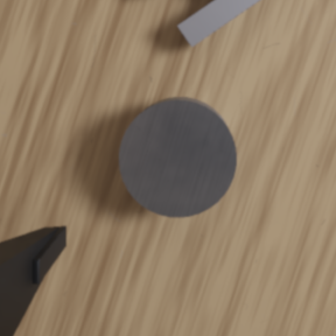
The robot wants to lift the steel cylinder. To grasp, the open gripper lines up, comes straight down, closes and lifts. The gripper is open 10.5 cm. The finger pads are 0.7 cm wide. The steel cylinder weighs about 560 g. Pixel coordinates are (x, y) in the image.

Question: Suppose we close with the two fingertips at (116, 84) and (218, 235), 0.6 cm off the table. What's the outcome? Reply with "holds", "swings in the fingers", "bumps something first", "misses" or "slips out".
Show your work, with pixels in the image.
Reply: Way in: clear.
The fingers overlap it by 1.7 cm from their tips.
Width at the pads: 6.1 cm
Once gripped, the pads press on it about 10° from head-on.
Weight: about 560 g
Center of mass: (178, 154), 0.8 cm horizontally from the middle of where it's gripped
The pads can hold that.
Answer: holds
